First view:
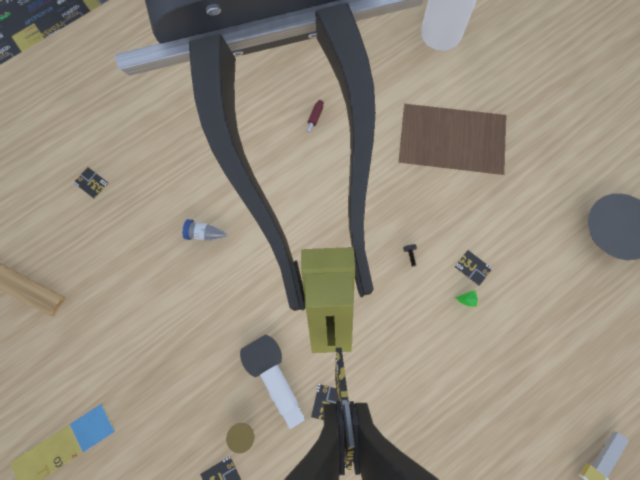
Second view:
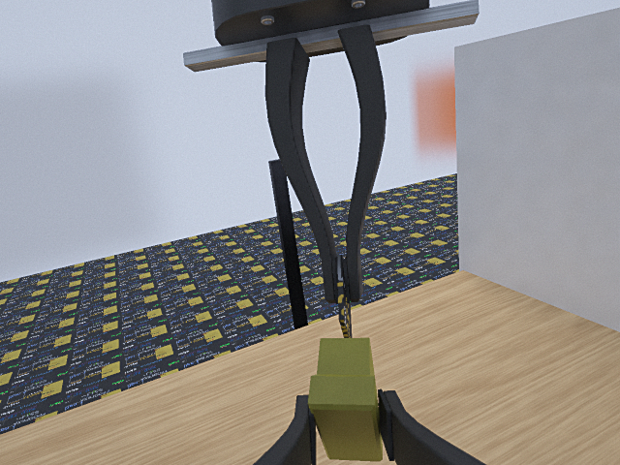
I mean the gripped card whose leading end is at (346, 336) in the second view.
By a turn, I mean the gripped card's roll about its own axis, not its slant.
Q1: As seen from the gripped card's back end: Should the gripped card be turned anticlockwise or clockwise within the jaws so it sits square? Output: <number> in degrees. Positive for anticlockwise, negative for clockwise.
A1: 0

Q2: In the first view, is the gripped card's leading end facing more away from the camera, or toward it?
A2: Away

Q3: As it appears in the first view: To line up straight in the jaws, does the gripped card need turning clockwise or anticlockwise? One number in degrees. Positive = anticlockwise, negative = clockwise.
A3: 0
